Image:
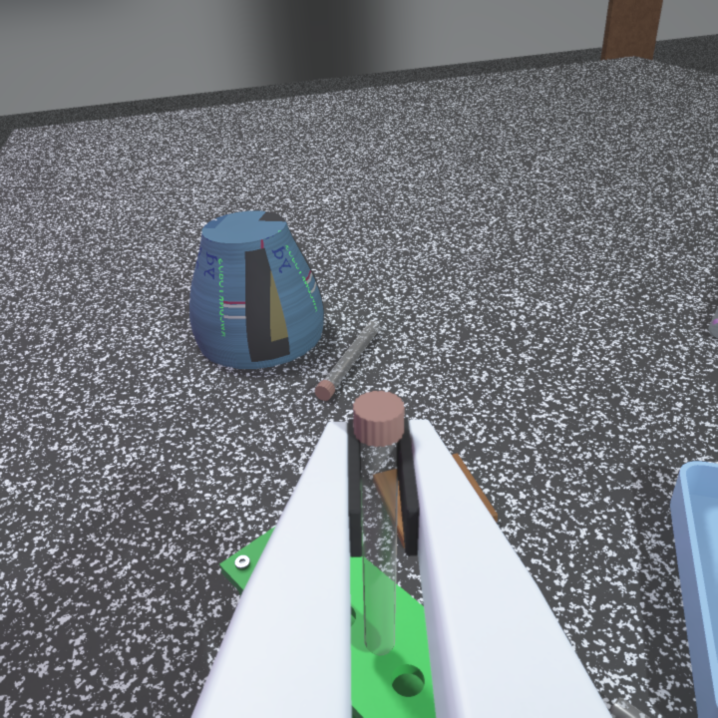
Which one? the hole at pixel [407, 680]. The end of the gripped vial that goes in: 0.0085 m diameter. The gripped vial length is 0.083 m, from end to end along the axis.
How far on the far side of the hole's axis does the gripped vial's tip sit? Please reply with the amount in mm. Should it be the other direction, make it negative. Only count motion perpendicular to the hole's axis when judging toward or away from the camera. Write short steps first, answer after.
Tip at x=379, y=642, hole at x=407, y=680
Gap along the axis ≈ 4.7 mm
Pushed straight in, it lands at x=380, y=652
Its miss has a component of 28.2 px away from the camera
Scale that way ≈ 3.44 px/mm
Offset = 28.2 / 3.44 = 8.2 mm
=> 8.2
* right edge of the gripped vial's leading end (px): x=393, y=642
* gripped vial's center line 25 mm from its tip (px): x=379, y=584
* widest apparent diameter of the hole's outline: 34 px
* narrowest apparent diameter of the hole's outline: 32 px
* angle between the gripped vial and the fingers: 90 deg
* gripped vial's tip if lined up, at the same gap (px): x=407, y=670
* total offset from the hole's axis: 11.0 mm
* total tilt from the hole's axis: 2 deg
